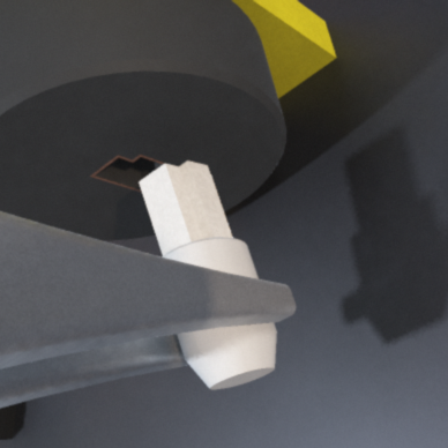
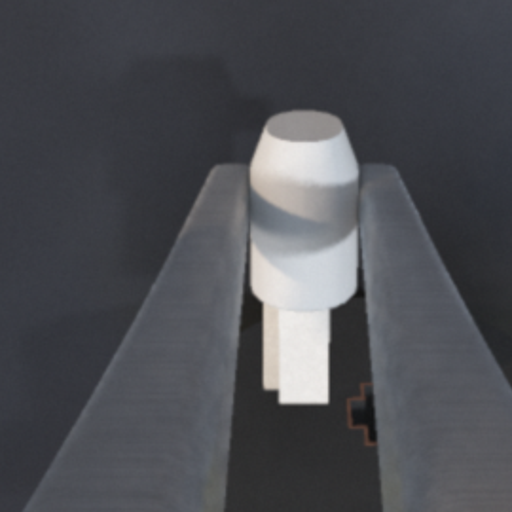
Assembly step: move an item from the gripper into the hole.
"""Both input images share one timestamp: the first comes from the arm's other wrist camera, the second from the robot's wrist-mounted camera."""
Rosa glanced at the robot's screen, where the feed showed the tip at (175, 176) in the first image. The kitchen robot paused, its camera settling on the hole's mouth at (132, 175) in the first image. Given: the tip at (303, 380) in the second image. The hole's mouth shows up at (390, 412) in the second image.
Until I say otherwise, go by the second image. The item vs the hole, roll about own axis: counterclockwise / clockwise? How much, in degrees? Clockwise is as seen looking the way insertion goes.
1° clockwise

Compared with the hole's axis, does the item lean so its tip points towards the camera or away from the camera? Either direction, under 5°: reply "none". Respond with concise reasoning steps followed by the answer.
Tip at (303, 380)
30 mm back along its center line: (304, 181)
If it were straight, that would be at (304, 195)
The difference has a component of 15.3 px away from the camera
At about 3.94 px/mm, that's 15.3 / 3.94 = 3.9 mm
Its back end leans asin(3.9 / 30) = 7° that way, so its tip points towards the camera
Answer: Towards

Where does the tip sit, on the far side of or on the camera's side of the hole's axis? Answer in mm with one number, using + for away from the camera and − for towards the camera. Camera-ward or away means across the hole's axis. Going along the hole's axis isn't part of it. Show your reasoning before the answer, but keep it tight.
The second image: tip at (303, 380), hole at (390, 412)
The first image: tip at (175, 176), hole at (132, 175)
Let g be the gap along the axis, d the offset away from the second image's camera, and s the offset to the right in the second image
s ≈ -12.5 mm
In the second image it looks 3.6 mm out along the axis: 0.76 g + 0.65 d + 0.03 s = 3.6
In the first image it looks 7.2 mm across the axis (right is positive): 0.66 d - 0.76 s = 7.2
Solving: g = 8.2 mm, d = -3.5 mm
Answer: -3.5

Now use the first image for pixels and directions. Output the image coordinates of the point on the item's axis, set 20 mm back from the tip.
(210, 280)

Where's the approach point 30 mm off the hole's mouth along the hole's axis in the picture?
(163, 319)

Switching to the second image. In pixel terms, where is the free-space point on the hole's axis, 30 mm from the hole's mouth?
(396, 236)

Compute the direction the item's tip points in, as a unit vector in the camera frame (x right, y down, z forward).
[0.00, 0.97, 0.25]

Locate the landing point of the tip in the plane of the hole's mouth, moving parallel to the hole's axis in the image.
(303, 426)

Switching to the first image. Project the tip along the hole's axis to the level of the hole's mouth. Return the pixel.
(166, 138)

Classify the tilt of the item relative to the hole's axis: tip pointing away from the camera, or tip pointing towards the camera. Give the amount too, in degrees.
6° towards

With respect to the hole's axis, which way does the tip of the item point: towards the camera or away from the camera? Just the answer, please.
Towards
